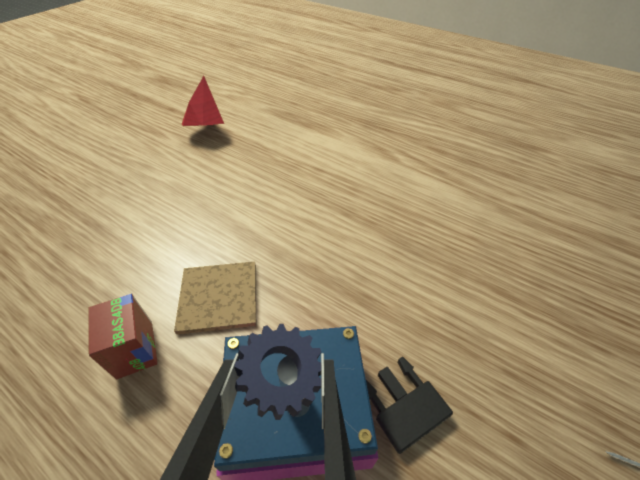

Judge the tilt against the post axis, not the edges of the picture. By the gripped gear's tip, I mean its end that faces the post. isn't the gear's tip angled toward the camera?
no
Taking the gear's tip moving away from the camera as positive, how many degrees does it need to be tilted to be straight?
-4°
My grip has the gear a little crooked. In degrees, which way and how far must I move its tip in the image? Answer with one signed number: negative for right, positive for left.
-13°
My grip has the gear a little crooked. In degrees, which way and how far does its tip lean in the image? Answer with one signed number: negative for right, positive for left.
13°
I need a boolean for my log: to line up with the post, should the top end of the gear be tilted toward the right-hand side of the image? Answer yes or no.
no
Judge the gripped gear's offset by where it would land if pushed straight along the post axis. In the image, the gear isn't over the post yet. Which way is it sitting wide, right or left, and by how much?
Left, 6.0 mm
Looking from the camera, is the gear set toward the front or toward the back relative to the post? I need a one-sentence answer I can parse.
It is set toward the front.
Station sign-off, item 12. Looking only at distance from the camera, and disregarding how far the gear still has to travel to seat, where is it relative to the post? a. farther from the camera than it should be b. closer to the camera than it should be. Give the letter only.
b
